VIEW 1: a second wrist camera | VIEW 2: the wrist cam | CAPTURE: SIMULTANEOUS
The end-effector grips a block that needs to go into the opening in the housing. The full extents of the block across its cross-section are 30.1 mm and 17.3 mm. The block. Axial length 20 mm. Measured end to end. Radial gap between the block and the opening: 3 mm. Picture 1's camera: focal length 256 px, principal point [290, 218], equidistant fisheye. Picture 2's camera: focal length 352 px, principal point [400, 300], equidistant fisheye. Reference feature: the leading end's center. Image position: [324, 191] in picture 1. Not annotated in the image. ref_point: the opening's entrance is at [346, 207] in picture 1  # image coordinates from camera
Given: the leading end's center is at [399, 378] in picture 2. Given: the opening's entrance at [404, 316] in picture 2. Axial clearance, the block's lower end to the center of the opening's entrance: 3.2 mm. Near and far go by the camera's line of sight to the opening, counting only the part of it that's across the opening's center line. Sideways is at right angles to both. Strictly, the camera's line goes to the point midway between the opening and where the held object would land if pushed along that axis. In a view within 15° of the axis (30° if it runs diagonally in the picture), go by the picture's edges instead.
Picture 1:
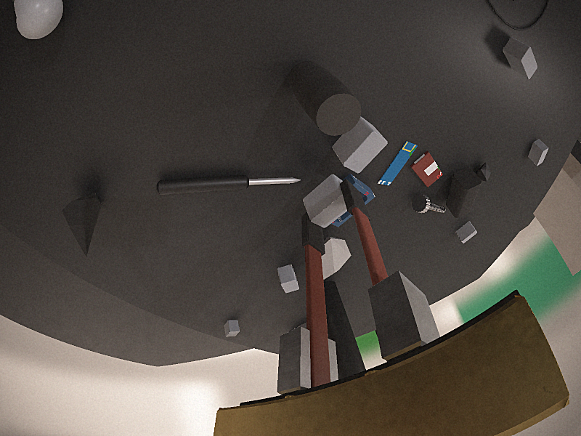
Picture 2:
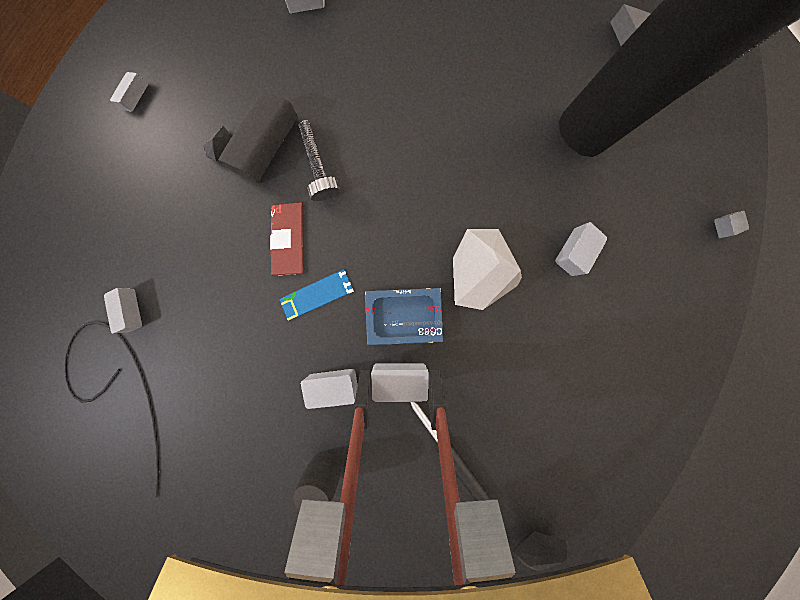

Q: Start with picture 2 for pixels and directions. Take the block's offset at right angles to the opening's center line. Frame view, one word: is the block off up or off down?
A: down
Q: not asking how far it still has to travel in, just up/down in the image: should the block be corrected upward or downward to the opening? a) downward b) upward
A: b
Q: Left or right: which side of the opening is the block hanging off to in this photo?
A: left
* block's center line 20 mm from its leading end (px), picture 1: [333, 212]
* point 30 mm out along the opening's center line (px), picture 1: [360, 235]
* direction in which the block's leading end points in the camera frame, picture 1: [-0.23, -0.76, 0.61]
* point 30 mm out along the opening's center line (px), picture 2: [405, 319]
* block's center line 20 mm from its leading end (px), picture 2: [400, 386]
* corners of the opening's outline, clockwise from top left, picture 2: [372, 297], [434, 295], [435, 335], [373, 338]
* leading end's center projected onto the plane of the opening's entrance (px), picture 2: [399, 376]
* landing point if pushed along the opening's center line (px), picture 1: [322, 188]
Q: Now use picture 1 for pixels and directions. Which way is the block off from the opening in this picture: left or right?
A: left
